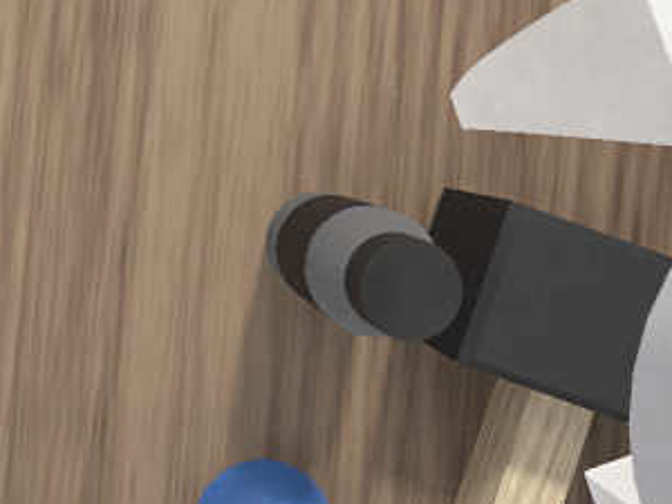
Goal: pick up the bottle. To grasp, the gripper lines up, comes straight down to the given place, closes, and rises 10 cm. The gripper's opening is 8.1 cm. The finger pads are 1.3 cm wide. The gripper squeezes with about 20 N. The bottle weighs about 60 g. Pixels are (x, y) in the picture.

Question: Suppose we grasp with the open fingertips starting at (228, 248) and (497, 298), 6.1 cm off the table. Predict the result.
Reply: It's held firmly, and lifts cleanly.
